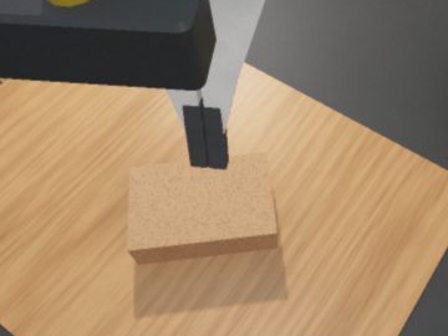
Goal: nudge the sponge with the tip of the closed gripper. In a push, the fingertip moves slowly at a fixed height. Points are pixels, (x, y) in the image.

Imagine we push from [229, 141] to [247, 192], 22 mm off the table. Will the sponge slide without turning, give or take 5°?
No.
